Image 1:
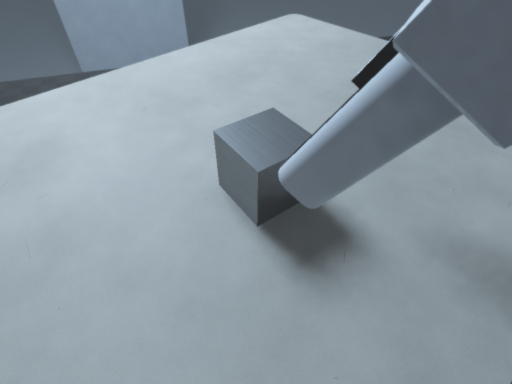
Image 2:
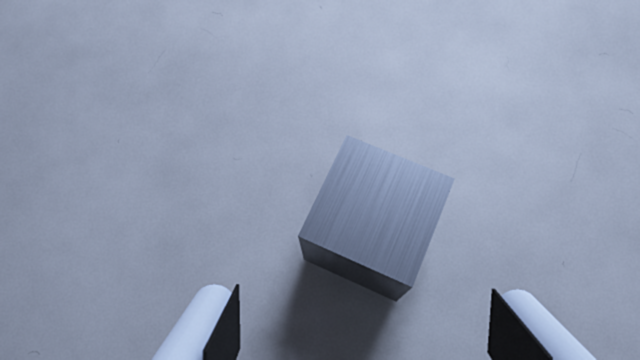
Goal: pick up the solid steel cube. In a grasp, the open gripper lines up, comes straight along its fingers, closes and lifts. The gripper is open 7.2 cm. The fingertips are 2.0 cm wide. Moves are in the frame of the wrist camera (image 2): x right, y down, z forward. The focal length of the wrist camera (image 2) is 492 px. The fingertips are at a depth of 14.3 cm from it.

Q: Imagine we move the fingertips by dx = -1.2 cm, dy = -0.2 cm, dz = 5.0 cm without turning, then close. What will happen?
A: A finger hits the solid steel cube on the way in.

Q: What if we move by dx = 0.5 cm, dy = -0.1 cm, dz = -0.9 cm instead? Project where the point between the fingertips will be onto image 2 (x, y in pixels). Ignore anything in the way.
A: (384, 322)

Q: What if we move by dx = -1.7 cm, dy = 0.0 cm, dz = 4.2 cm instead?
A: (309, 286)

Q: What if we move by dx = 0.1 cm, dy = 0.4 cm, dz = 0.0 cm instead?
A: (368, 330)
